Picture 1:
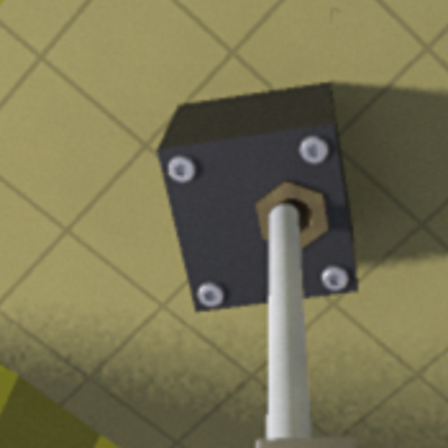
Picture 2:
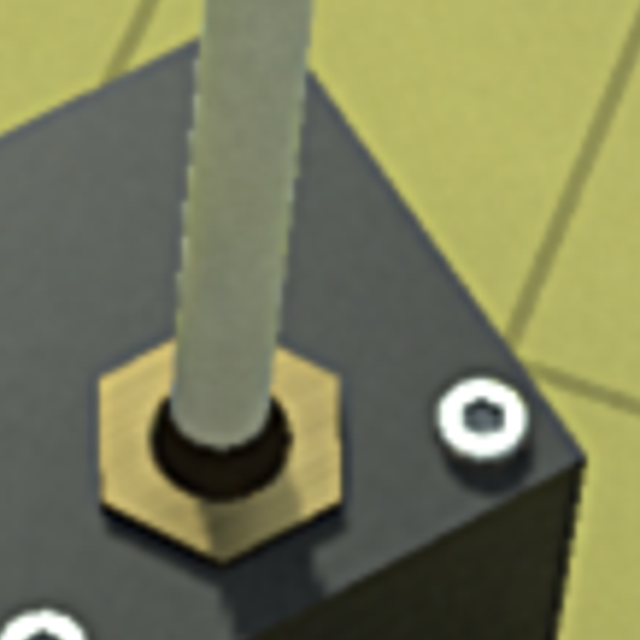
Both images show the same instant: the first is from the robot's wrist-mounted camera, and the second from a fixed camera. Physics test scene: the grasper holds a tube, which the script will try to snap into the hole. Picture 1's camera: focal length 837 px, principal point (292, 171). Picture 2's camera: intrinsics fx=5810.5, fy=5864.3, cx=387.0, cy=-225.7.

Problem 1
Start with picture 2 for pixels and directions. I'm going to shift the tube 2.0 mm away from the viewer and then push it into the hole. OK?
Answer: No. That move goes the wrong way. Swing the tube's tail end 2° away from the viewer, pivoting on its tip. Shift the tube 2.0 mm toward the viewer. Then guide it straight in.
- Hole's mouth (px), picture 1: (292, 216)
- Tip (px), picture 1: (284, 217)
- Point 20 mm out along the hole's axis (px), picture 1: (290, 254)
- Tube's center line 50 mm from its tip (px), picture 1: (287, 329)
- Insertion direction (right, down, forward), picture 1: [0.03, -0.38, 0.92]
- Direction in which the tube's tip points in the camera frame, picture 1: [-0.02, -0.38, 0.92]
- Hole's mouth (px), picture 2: (220, 438)
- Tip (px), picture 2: (219, 401)
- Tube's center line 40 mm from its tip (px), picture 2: (247, 114)
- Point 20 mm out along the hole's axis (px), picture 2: (228, 291)
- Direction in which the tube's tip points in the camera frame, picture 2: [-0.07, 0.55, 0.83]
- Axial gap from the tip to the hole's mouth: 1.6 mm
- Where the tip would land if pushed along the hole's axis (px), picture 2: (219, 412)
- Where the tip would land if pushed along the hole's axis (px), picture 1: (284, 214)
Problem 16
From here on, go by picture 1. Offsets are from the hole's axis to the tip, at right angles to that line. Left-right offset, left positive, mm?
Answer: 2.0 mm
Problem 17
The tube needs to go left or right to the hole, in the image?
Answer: Right
